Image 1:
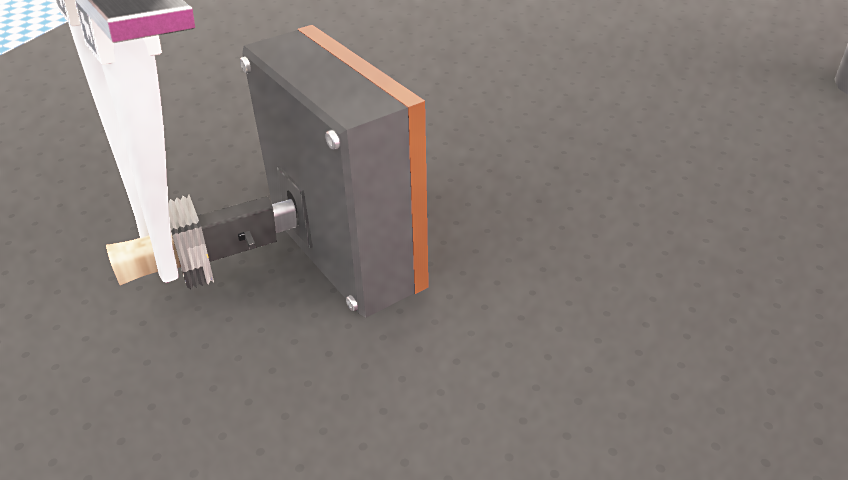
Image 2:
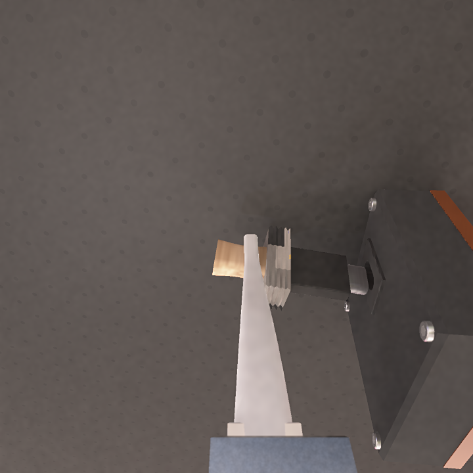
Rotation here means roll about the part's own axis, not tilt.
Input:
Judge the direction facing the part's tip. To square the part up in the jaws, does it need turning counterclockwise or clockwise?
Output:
clockwise
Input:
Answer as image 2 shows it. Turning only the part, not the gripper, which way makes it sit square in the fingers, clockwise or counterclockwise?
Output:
counterclockwise
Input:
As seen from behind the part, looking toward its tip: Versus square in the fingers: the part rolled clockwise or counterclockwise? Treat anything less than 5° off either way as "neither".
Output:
clockwise
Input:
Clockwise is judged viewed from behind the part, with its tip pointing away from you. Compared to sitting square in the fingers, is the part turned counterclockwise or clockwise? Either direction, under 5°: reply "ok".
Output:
clockwise
